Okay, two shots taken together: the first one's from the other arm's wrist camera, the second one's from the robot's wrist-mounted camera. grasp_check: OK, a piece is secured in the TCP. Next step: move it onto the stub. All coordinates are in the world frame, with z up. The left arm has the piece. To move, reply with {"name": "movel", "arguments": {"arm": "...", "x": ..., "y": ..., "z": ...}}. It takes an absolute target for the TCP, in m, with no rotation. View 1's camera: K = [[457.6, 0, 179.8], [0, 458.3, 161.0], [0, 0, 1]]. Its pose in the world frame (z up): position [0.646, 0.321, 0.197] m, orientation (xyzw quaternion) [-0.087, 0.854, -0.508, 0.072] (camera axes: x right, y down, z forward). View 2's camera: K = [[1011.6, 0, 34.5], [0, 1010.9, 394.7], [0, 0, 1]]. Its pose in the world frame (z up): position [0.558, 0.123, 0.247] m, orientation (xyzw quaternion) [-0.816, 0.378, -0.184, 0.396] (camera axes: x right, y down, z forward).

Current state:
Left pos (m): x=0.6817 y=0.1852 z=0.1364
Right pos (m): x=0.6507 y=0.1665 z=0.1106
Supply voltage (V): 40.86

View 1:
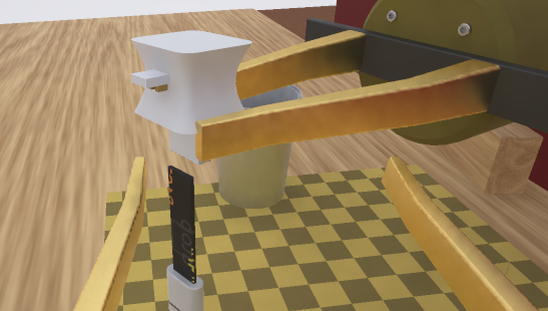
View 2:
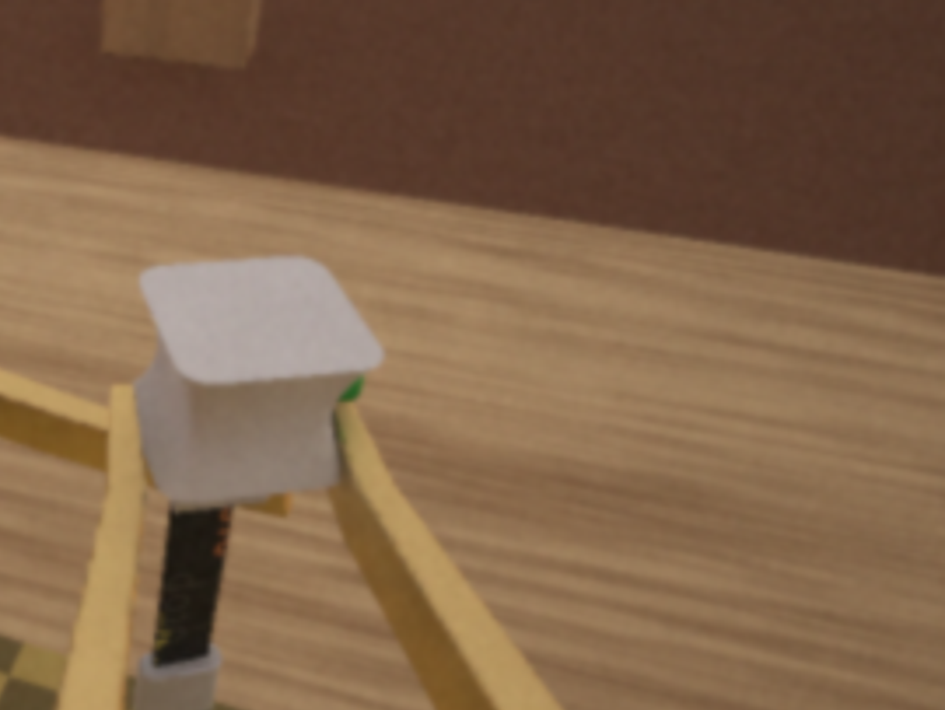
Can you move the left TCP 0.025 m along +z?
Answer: {"name": "movel", "arguments": {"arm": "left", "x": 0.6817, "y": 0.1852, "z": 0.1614}}
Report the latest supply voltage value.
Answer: 40.86 V
